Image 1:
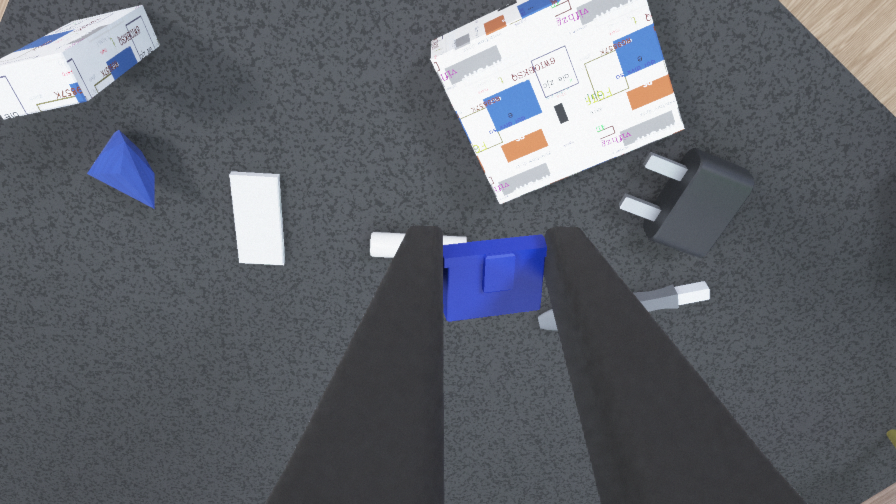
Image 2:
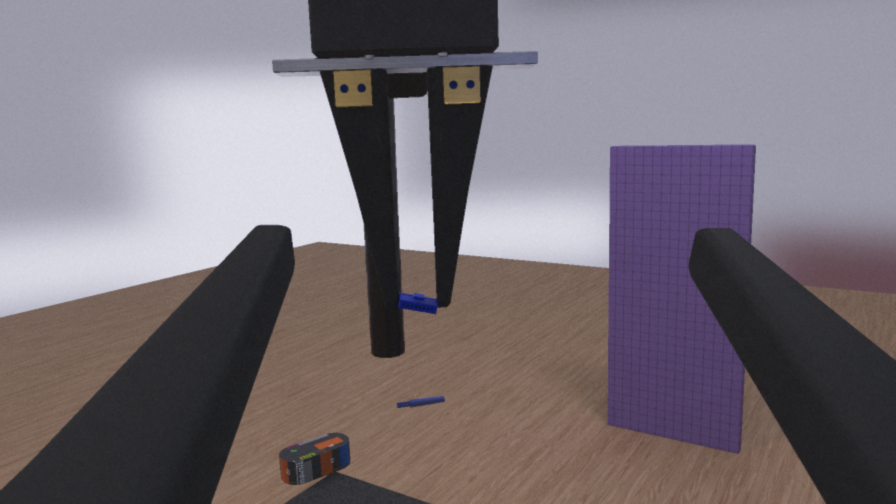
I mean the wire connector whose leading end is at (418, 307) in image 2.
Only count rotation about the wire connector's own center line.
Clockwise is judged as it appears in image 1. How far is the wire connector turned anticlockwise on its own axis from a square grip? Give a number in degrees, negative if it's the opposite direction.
13
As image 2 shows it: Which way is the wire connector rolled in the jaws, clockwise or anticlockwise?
clockwise
